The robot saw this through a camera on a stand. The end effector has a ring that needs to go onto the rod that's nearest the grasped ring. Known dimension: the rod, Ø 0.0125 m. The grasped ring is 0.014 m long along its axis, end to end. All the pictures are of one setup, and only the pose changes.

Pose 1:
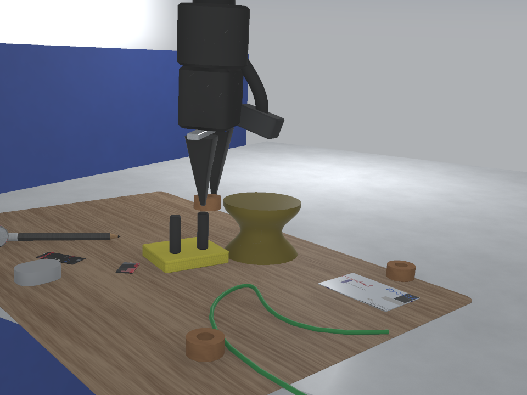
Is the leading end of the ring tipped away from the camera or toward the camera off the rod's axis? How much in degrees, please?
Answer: 3° toward

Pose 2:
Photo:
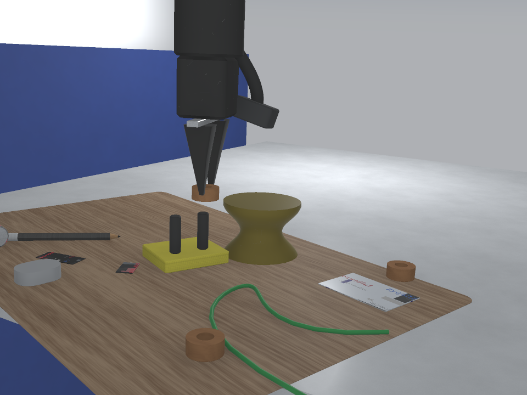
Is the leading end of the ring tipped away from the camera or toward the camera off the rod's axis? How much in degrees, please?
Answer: 0°
